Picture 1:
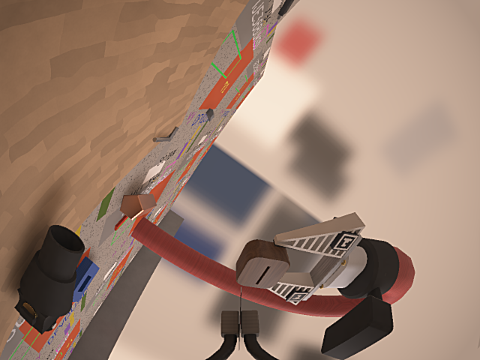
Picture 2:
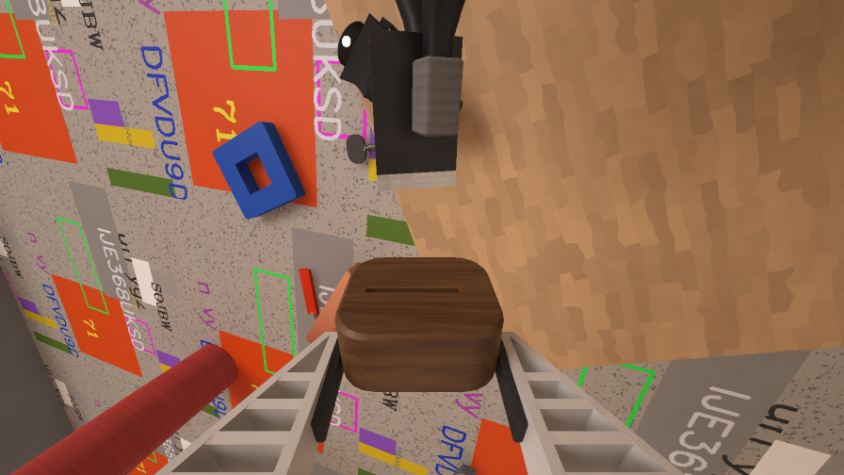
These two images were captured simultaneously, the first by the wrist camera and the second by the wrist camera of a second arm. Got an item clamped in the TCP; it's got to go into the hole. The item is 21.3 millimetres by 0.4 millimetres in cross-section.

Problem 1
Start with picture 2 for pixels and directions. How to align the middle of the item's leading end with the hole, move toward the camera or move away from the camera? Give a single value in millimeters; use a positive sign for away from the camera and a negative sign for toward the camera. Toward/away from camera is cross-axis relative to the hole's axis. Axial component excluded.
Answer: -16.7
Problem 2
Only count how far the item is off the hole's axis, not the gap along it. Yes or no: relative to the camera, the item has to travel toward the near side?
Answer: Yes
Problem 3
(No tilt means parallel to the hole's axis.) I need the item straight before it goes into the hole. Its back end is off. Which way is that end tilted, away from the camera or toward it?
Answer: Away from the camera.
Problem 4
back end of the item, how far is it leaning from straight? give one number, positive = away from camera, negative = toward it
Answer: +3°
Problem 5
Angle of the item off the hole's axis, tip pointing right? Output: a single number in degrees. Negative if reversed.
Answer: 0
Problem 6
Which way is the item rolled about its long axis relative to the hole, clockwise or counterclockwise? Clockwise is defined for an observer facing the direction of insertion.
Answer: Counterclockwise
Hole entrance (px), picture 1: x=262, y=276
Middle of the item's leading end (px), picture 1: x=241, y=296
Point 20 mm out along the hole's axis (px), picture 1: x=265, y=299
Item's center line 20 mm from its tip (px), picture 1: x=240, y=324
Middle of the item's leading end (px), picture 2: x=417, y=188
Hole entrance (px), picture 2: x=413, y=289
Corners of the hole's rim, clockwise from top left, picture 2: x=367, y=287, x=459, y=287, x=459, y=291, x=365, y=291
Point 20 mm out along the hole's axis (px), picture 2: x=412, y=211
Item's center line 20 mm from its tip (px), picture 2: x=417, y=103
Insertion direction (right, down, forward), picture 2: [0.00, 0.89, 0.45]
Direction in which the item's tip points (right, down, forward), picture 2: [0.00, 0.91, 0.41]
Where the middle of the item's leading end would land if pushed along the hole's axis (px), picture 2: x=418, y=255
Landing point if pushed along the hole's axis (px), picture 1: x=240, y=271
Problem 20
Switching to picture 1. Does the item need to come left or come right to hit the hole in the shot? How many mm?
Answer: Right, 15.0 mm
